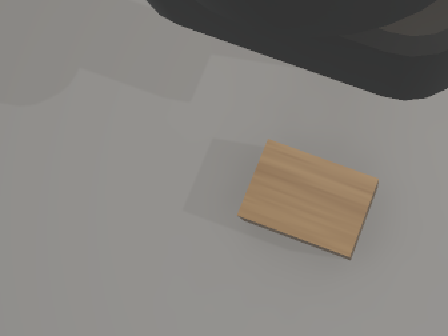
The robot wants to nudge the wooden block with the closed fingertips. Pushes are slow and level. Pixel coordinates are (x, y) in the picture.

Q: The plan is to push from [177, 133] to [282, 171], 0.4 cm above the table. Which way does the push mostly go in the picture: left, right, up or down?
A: right

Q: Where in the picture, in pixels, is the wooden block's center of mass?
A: [309, 200]

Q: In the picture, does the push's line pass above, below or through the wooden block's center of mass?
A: Above it

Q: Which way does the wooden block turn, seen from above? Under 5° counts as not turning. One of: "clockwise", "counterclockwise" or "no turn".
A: clockwise
